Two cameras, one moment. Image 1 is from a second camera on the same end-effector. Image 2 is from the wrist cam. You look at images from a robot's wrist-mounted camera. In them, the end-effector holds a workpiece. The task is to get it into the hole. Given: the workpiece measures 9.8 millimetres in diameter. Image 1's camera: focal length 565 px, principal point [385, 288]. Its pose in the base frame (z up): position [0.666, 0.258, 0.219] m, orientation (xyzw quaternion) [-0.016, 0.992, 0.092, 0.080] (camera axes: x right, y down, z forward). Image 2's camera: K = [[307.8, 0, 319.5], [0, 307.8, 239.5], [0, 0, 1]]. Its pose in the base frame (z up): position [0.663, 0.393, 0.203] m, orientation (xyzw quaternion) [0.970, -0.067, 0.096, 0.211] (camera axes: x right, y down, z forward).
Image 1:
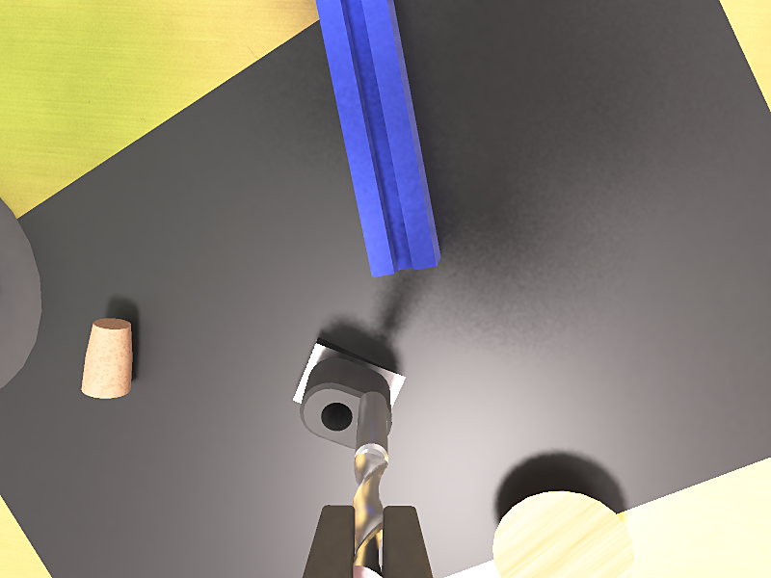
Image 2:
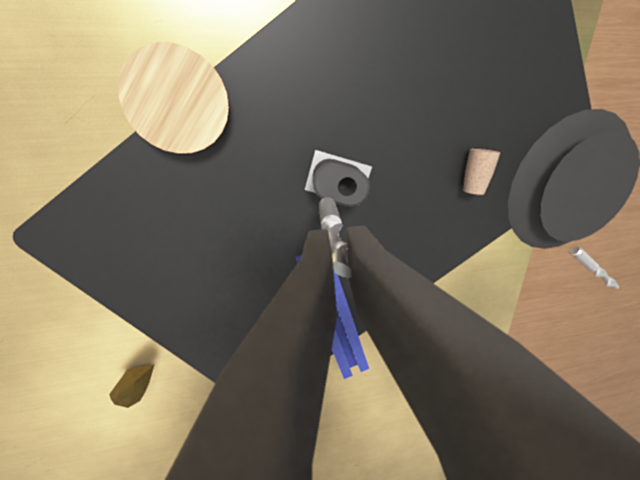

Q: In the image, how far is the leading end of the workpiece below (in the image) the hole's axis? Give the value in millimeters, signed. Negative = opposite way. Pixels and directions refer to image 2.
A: 10
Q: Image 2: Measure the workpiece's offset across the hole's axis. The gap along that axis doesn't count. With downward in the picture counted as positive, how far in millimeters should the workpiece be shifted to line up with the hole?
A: -10 mm
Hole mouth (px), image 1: [336, 416]
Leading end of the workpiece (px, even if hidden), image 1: [372, 403]
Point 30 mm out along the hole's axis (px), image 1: [330, 462]
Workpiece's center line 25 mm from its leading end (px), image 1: [371, 438]
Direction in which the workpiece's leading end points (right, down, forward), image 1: [-0.01, -0.25, 0.97]
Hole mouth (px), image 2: [347, 186]
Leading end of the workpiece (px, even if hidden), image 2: [327, 205]
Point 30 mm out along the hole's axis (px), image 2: [354, 198]
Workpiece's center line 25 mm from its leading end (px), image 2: [329, 217]
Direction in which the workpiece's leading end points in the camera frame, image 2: [-0.04, -0.37, 0.93]
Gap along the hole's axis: 6 mm
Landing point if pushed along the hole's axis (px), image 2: [326, 202]
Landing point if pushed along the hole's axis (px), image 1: [372, 396]
